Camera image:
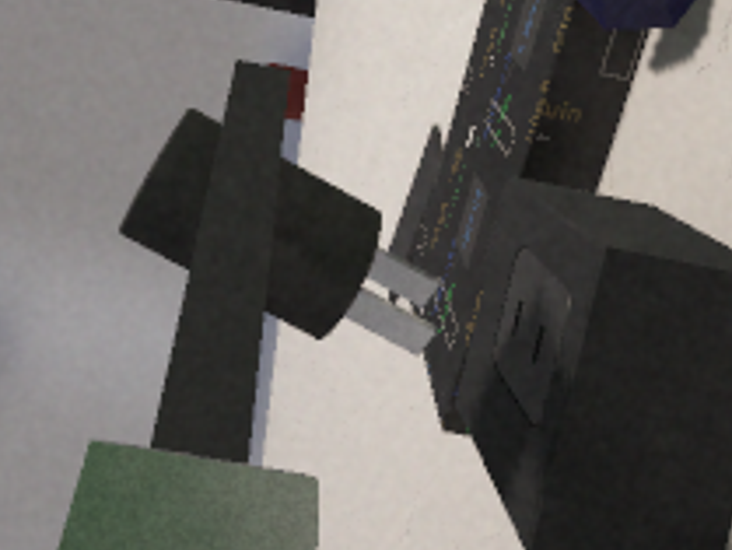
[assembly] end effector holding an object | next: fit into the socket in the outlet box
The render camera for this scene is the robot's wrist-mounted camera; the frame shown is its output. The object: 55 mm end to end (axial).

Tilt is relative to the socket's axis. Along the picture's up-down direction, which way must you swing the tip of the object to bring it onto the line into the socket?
Upward
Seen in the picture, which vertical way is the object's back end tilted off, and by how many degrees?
Up, 17.1°
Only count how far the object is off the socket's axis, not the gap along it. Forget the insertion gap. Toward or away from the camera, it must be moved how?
Away from the camera
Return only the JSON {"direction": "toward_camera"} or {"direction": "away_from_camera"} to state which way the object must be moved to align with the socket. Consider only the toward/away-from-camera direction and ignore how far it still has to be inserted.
{"direction": "away_from_camera"}
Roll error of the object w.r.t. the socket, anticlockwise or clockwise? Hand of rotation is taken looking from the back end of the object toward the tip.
clockwise
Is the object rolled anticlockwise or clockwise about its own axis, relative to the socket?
clockwise
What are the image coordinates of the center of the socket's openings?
(527, 330)
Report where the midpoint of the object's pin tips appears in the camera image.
(430, 317)
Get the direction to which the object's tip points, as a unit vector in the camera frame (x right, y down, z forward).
[0.87, 0.49, 0.07]
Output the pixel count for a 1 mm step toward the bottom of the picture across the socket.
5.7
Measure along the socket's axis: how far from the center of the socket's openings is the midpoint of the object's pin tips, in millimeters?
19 mm
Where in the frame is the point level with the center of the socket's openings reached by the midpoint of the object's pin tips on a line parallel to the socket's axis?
(532, 337)
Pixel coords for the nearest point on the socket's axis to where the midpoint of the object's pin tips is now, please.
(427, 311)
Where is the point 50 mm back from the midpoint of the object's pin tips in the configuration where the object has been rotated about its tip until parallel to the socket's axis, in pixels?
(147, 265)
